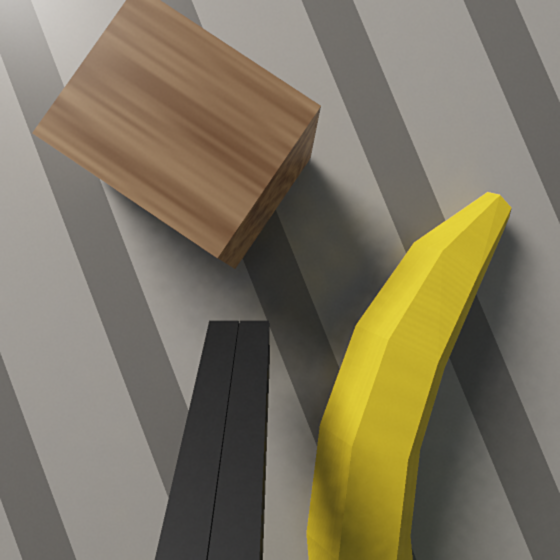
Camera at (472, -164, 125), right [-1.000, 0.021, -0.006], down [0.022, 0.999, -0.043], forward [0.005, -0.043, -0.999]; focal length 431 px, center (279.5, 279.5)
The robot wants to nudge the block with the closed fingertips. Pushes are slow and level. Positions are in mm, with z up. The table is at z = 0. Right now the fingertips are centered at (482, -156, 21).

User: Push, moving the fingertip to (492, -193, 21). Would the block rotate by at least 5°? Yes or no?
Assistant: No

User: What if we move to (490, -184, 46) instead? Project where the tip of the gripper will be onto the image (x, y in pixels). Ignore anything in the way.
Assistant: (182, 192)

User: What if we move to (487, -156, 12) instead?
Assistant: (227, 333)

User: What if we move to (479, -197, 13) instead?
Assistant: (252, 176)
